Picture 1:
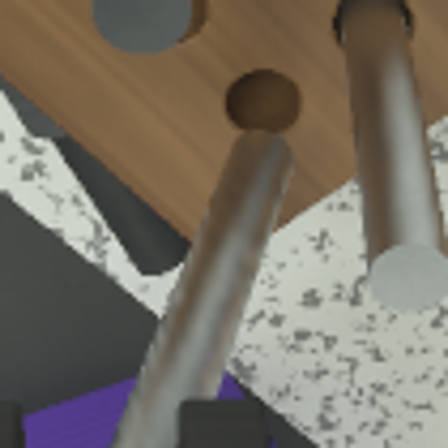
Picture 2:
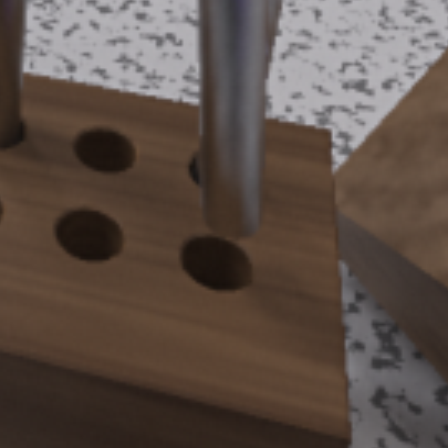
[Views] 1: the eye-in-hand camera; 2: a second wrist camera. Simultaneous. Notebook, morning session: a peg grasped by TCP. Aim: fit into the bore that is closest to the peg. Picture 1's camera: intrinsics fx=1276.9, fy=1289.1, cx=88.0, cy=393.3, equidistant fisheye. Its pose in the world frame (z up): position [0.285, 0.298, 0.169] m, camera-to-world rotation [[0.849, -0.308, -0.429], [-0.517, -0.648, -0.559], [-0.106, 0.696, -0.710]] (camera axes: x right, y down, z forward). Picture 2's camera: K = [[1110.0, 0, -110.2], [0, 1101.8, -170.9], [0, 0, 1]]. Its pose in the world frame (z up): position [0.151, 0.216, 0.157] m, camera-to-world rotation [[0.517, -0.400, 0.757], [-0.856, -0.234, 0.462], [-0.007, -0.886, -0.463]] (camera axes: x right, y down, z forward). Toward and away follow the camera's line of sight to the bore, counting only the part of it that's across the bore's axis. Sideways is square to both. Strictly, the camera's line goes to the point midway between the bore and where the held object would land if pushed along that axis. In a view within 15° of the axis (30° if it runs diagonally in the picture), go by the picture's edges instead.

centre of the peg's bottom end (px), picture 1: (262, 157)
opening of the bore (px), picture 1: (263, 105)
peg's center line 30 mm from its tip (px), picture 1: (190, 350)
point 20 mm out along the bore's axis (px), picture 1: (264, 212)
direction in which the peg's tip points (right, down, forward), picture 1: [0.31, -0.69, 0.65]
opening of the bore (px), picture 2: (217, 260)
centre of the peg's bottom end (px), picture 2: (232, 213)
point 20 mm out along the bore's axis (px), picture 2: (240, 137)
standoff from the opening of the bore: 9 mm
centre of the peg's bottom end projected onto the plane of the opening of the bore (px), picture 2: (222, 266)
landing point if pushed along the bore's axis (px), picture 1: (262, 112)
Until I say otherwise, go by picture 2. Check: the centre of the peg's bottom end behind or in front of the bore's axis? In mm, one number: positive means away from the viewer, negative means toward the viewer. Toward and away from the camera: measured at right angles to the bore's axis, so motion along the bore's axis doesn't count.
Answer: -1
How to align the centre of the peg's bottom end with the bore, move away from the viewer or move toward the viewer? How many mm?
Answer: away, 1 mm
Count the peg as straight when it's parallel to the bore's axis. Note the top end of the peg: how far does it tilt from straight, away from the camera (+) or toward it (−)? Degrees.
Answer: -11°
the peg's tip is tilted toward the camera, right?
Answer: no
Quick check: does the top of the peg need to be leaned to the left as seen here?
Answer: No.
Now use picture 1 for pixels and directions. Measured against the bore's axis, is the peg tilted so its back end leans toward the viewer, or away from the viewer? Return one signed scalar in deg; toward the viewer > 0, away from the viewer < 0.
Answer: -1
